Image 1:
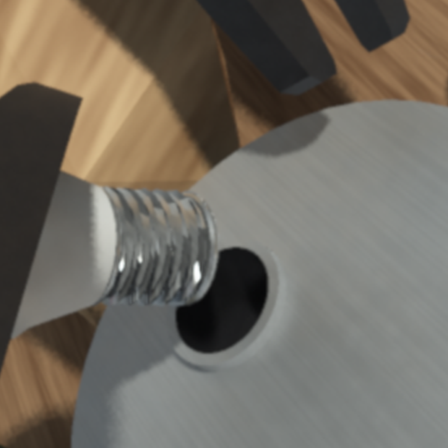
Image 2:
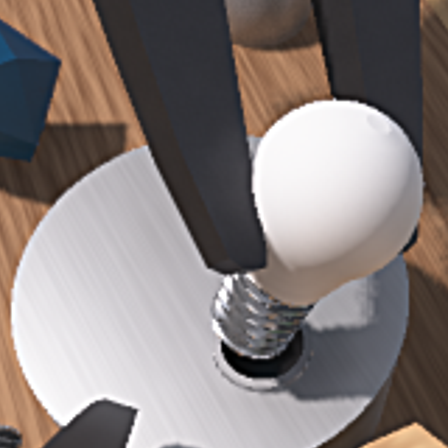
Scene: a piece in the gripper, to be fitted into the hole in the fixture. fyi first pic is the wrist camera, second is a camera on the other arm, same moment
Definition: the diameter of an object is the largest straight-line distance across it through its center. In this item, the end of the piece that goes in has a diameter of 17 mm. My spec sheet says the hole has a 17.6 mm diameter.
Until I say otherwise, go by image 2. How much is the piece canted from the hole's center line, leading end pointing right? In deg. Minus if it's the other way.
-26
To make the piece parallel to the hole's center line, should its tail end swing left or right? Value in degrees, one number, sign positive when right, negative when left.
-26
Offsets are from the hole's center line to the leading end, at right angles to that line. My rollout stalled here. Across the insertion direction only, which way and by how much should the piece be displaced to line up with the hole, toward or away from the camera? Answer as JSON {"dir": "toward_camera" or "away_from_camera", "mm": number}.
{"dir": "away_from_camera", "mm": 2.2}
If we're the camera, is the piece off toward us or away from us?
toward us
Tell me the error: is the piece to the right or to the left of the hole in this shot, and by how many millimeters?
To the left, 2.7 millimeters
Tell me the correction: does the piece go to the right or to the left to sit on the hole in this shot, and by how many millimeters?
To the right, 2.7 millimeters
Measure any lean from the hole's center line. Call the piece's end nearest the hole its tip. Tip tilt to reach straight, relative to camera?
12° away from the camera.
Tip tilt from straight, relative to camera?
12° toward the camera.
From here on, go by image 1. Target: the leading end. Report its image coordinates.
(189,248)
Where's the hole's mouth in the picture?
(221,299)
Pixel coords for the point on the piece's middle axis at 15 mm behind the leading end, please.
(99,245)
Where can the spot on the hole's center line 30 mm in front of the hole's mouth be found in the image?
(95,211)
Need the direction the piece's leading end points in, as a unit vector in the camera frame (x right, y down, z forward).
[0.82, 0.11, 0.56]
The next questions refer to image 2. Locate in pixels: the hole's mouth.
(262,342)
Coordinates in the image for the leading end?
(247,326)
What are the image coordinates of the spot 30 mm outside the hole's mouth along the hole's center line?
(257,263)
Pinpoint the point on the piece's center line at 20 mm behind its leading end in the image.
(292,257)
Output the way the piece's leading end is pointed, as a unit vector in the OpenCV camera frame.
[-0.41, 0.57, 0.71]
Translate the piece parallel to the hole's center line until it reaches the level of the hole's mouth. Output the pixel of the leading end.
(250,352)
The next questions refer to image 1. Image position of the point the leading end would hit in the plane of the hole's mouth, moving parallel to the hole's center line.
(233,279)
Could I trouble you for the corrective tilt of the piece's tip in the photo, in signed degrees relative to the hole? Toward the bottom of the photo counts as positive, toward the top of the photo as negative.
+28°
